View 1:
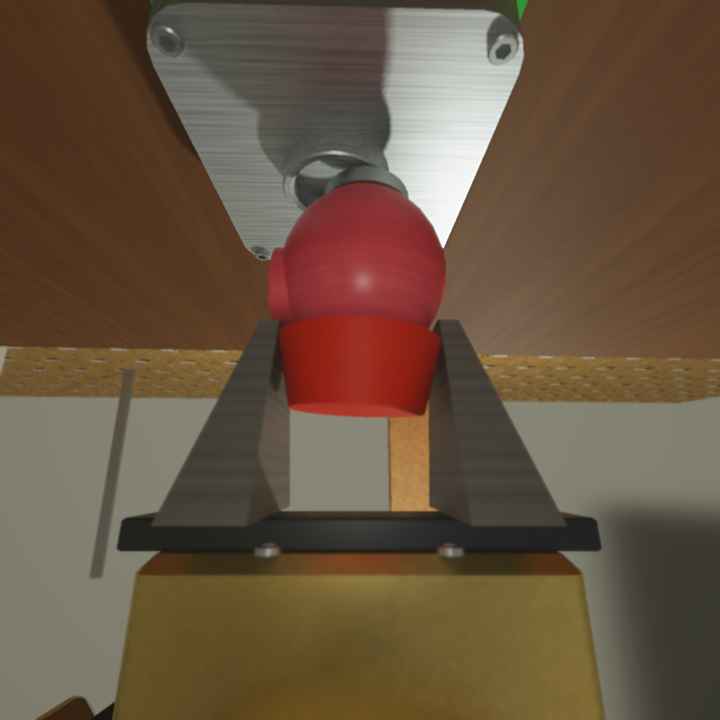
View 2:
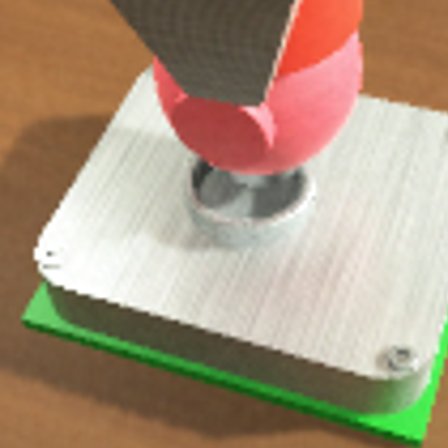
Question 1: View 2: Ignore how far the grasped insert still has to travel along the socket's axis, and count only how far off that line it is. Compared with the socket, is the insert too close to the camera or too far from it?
Too far
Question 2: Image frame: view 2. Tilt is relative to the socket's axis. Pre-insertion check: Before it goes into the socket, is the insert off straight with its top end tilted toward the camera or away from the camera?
Its top end is tilted 3.0° toward the camera.
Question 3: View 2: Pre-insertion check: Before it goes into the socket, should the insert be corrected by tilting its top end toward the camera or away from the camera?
Its top end should be tilted 3.0° away from the camera.
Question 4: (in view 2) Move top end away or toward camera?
away
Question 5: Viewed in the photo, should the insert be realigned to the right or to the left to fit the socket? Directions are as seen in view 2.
Left
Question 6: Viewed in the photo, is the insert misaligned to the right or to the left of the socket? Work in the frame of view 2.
Right
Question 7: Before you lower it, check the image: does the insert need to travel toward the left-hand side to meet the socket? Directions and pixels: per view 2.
Yes
